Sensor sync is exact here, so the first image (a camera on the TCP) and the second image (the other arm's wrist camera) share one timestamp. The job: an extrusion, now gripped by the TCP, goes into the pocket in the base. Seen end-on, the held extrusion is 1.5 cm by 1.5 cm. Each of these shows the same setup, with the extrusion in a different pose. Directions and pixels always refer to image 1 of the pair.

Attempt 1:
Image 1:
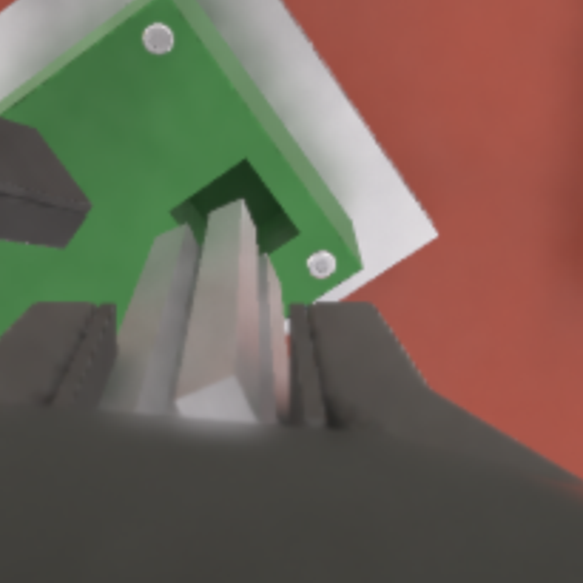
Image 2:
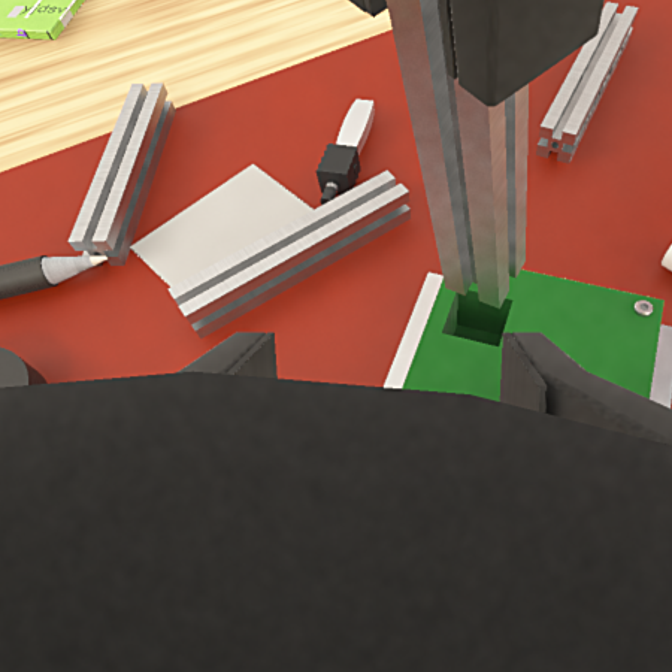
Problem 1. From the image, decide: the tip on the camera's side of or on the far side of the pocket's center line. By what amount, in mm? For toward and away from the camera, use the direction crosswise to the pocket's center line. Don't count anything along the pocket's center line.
camera's side, 0.5 mm
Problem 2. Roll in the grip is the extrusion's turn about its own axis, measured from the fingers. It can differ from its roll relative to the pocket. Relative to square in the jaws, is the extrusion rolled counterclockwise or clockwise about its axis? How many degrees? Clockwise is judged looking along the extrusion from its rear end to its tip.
counterclockwise, 24°
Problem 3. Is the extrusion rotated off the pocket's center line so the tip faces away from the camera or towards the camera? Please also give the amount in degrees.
away, 8°
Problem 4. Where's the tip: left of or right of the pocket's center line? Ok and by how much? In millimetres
left, 2.4 mm
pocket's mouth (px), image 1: (234, 222)

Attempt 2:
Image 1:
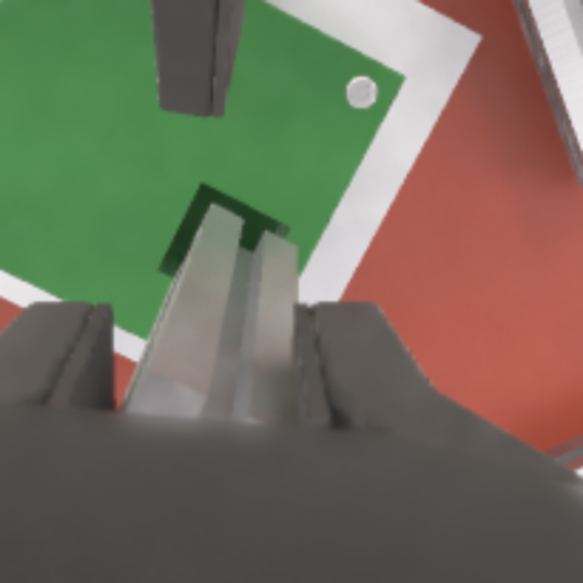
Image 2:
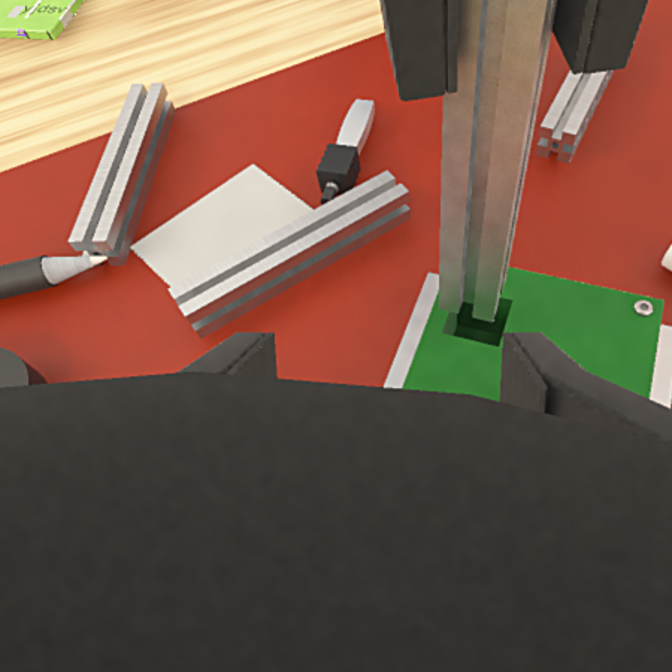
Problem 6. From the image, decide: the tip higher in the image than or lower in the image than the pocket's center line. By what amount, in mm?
lower, 0.7 mm
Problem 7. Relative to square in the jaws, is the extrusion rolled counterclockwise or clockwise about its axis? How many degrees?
clockwise, 27°
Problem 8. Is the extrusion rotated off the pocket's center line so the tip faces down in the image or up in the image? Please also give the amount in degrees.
down, 1°
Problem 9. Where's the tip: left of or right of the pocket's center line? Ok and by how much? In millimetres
right, 1.6 mm
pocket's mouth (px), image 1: (224, 249)

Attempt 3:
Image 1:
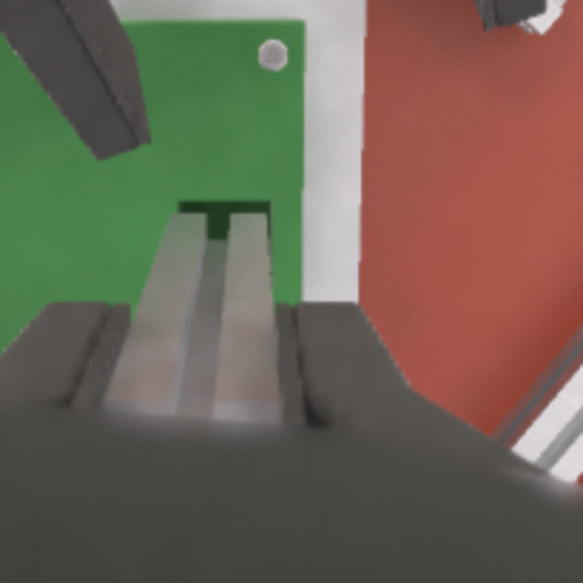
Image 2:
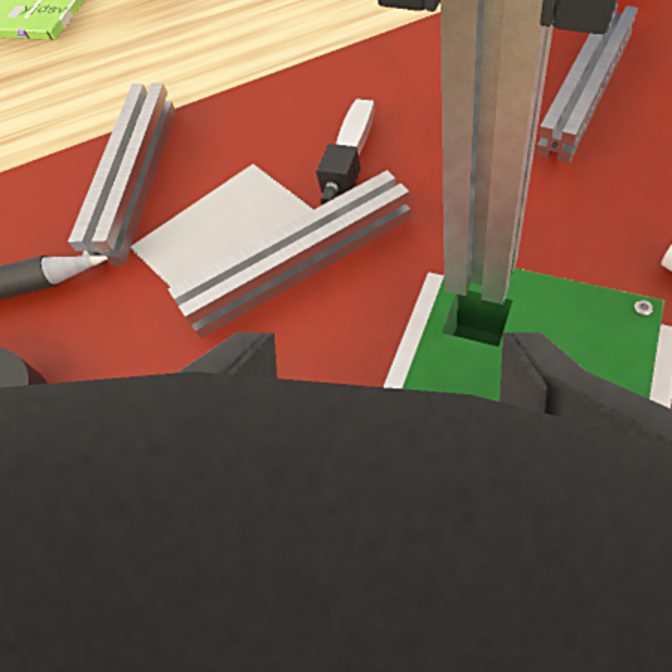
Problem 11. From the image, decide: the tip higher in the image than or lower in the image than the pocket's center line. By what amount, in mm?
higher, 2.3 mm
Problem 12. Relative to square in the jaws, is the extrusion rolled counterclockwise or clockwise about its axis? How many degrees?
0°
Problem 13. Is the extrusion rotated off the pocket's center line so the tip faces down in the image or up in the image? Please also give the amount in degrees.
0°
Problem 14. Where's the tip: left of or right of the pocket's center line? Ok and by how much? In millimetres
left, 0.6 mm
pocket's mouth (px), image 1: (225, 247)

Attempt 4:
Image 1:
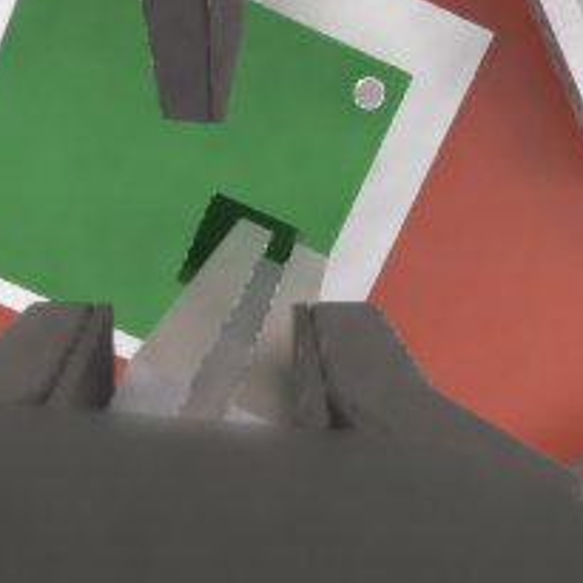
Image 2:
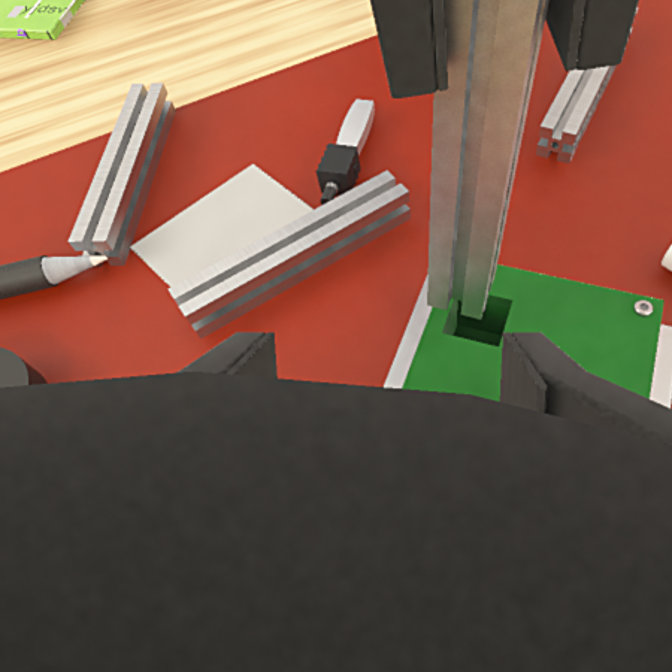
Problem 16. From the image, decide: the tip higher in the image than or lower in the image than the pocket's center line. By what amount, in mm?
lower, 1.8 mm
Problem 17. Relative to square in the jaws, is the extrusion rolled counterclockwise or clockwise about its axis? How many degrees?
clockwise, 24°
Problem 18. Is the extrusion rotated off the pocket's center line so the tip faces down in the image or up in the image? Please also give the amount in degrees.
down, 1°
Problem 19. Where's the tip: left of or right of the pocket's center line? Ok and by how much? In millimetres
right, 4.6 mm
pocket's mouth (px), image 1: (239, 256)

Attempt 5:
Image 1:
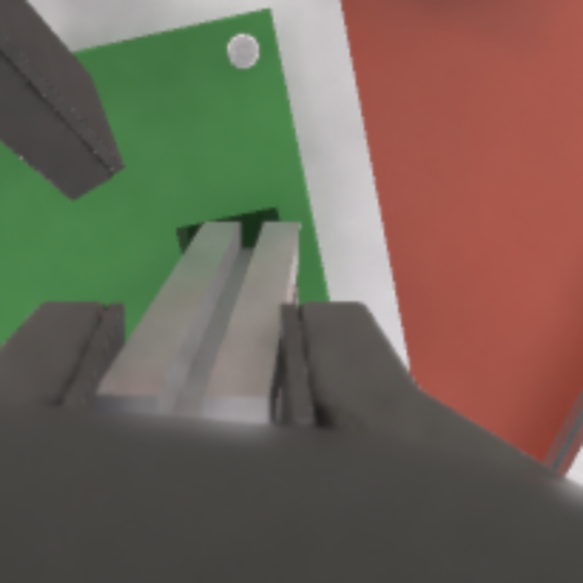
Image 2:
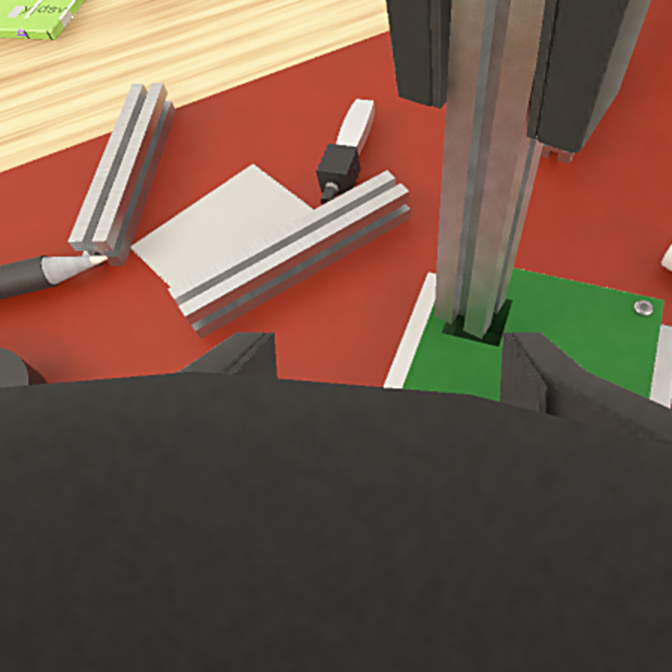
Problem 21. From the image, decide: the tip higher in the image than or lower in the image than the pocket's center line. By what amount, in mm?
higher, 0.4 mm
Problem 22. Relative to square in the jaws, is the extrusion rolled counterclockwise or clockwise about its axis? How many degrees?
0°
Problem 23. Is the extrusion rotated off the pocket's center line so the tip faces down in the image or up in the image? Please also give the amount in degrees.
0°
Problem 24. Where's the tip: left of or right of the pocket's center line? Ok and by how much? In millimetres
right, 2.4 mm
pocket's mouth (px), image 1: (237, 267)

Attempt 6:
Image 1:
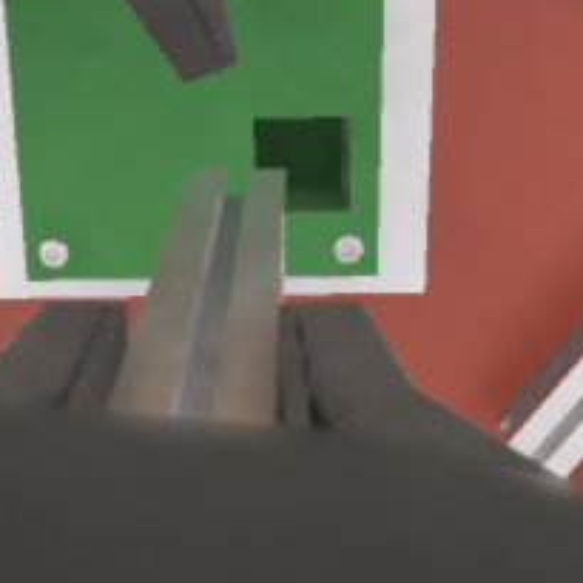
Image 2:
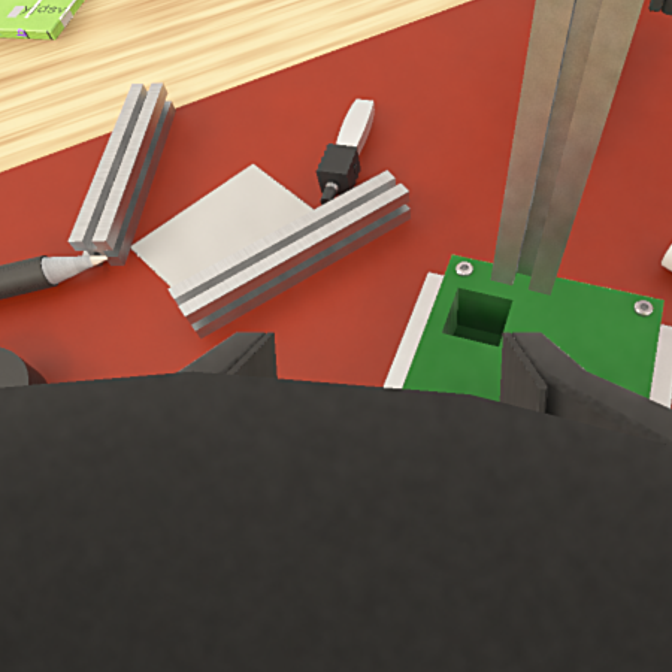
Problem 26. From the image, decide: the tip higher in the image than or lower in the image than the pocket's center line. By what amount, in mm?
lower, 2.7 mm
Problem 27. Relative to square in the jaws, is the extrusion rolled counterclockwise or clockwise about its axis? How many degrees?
0°
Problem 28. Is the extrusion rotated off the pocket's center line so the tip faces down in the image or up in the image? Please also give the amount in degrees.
up, 1°
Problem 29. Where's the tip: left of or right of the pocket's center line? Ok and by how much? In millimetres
left, 11.1 mm
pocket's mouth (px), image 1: (302, 165)
